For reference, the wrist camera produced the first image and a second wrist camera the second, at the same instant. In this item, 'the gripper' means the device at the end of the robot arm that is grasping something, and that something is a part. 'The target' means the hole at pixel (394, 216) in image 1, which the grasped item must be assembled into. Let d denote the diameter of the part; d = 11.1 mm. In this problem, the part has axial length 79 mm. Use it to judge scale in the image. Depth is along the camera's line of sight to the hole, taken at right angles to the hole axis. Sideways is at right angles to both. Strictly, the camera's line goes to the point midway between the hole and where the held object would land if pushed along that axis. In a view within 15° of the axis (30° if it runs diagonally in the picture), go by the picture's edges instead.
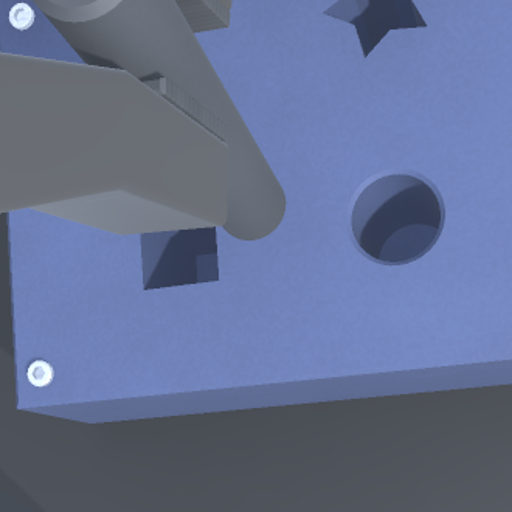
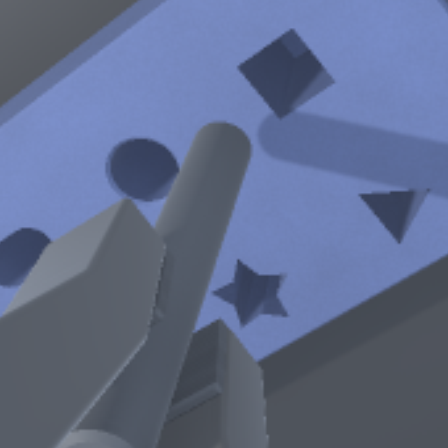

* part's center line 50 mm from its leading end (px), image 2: (157, 314)
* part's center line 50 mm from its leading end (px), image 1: (165, 83)
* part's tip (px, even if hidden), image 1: (252, 207)
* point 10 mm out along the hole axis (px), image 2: (131, 196)

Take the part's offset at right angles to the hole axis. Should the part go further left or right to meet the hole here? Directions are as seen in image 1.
right

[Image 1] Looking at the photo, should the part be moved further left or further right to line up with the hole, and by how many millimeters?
Further right, 21.2 mm

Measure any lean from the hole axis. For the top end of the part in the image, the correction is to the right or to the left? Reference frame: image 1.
left

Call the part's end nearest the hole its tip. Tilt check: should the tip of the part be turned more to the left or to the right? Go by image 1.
right

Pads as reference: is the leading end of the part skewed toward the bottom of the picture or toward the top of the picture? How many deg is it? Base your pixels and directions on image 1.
down, 1.2 degrees
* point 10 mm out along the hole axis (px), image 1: (386, 200)
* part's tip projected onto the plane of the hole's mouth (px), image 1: (265, 222)
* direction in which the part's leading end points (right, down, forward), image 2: [0.15, -0.45, 0.88]

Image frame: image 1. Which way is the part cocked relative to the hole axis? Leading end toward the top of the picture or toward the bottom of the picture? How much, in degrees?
down, 1.1 degrees
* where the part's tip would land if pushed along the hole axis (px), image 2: (230, 125)
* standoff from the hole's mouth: 9.2 mm
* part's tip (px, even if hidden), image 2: (223, 145)
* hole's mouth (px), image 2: (143, 172)
